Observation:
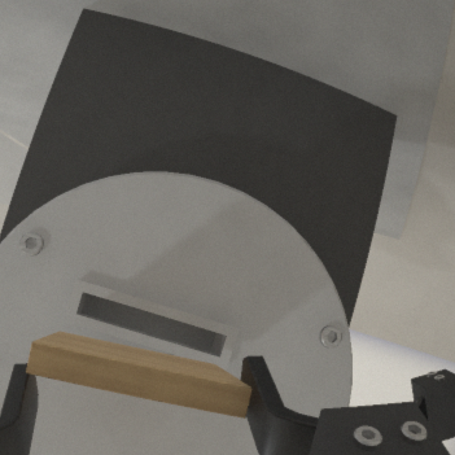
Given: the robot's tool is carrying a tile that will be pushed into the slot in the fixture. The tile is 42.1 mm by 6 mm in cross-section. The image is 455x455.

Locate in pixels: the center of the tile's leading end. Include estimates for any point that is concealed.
[135, 358]

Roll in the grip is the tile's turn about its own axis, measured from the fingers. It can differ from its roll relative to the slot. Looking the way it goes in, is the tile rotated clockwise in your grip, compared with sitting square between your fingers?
Yes

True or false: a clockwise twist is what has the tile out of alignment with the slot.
False

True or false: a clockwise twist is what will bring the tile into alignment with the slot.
True

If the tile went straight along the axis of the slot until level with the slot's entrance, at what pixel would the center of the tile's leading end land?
[134, 355]

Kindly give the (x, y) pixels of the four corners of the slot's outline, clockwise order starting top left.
[82, 291], [226, 335], [220, 357], [76, 314]

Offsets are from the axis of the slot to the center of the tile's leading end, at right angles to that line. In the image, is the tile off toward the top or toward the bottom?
Bottom

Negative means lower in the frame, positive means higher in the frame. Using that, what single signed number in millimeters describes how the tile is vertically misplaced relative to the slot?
-8.6 mm

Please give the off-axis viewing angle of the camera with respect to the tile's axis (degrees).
6°

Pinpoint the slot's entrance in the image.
[152, 324]
